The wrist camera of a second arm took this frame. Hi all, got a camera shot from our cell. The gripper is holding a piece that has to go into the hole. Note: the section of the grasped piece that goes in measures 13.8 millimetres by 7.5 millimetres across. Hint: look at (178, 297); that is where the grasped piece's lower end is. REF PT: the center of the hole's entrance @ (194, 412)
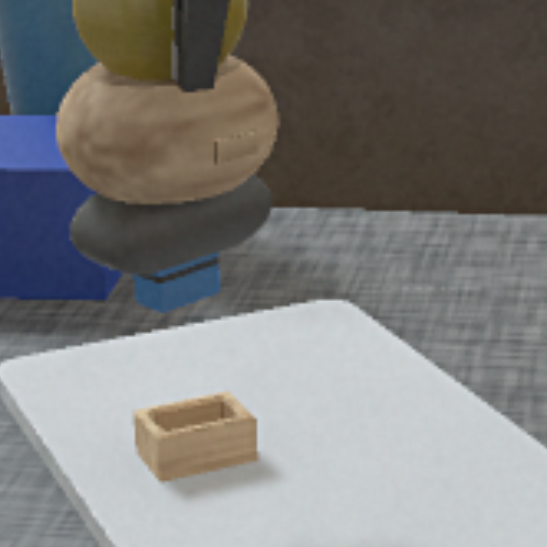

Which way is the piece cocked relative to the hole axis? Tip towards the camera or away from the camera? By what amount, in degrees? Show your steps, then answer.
If it were straight, the piece would be seen about 69° from end-on
It's seen about 69° from end-on
Its back end leans 69 - 69 = 0°
Answer: 0°
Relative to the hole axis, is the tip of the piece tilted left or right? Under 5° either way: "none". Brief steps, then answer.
Tip at (178, 297)
30 mm back along its center line: (168, 125)
If it were straight, that would be at (168, 125)
The difference has a component of 0.0 px left
At about 6.13 px/mm, that's 0.0 / 6.13 = 0.0 mm
Its back end leans asin(0.0 / 30) = 0° that way
Answer: none
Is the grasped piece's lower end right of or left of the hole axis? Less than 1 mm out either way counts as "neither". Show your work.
Tip at (178, 297), hole at (194, 412)
Gap along the axis ≈ 27.1 mm
Pushed straight in, it lands at (187, 437)
Its miss has a component of 8.3 px left
Scale that way ≈ 5.41 px/mm
Offset = 8.3 / 5.41 = 1.5 mm
Answer: left
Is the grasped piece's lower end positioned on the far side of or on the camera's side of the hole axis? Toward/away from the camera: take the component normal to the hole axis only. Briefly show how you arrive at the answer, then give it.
Tip at (178, 297), hole at (194, 412)
Gap along the axis ≈ 27.1 mm
Pushed straight in, it lands at (187, 437)
Its miss has a component of 24.5 px towards the camera
Scale that way ≈ 2.37 px/mm
Offset = 24.5 / 2.37 = 10.3 mm
Answer: camera's side
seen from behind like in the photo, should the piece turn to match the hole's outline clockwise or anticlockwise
clockwise
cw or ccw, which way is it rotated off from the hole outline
ccw
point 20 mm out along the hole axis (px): (188, 313)
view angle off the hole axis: 64°
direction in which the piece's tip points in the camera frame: [0.03, 0.87, 0.49]
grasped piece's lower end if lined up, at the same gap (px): (186, 276)
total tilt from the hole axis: 0°
